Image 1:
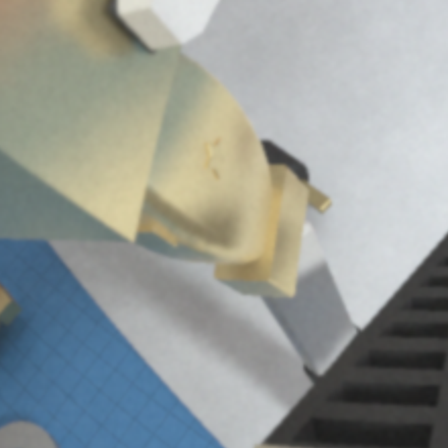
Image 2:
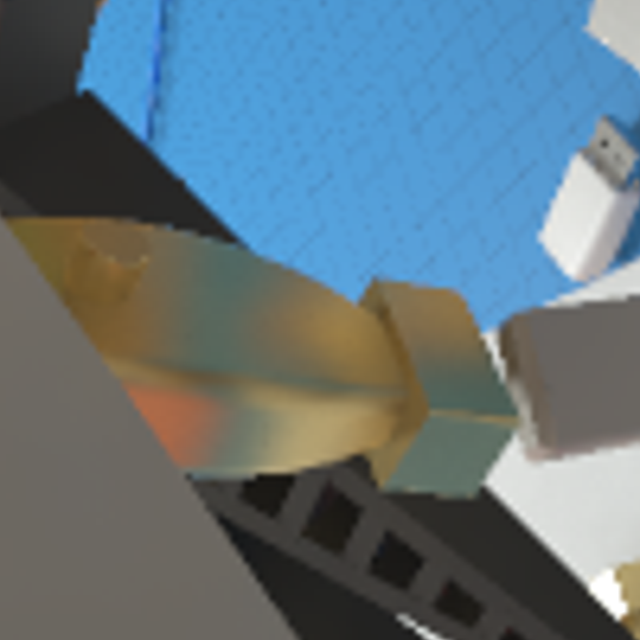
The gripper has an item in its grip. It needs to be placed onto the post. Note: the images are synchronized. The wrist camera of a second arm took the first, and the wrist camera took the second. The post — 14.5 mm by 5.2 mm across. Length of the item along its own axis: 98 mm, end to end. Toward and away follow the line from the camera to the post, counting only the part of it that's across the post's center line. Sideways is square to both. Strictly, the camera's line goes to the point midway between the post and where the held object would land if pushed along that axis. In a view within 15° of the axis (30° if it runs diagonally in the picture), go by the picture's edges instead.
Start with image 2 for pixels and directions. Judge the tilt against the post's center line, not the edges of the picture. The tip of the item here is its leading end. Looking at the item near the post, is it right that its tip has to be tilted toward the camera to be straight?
No

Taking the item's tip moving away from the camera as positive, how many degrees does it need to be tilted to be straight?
3°

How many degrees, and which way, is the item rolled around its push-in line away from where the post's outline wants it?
30° counterclockwise.

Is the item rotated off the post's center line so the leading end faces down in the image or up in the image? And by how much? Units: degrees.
13° down

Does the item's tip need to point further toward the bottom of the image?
No

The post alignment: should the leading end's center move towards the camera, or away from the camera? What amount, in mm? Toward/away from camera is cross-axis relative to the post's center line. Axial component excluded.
2 mm towards

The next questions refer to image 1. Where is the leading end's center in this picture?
(275, 241)

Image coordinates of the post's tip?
(275, 243)

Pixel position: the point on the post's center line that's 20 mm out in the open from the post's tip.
(242, 178)

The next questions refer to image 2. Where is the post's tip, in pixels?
(516, 388)

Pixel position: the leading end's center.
(468, 392)

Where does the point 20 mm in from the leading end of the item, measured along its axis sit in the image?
(282, 365)

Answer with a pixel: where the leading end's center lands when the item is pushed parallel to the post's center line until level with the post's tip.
(501, 387)

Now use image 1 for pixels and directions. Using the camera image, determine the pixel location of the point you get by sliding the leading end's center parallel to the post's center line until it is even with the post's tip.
(281, 253)

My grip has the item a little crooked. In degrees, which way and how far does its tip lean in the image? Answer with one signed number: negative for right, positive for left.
-12°

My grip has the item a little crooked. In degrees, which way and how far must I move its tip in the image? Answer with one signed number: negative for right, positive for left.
12°
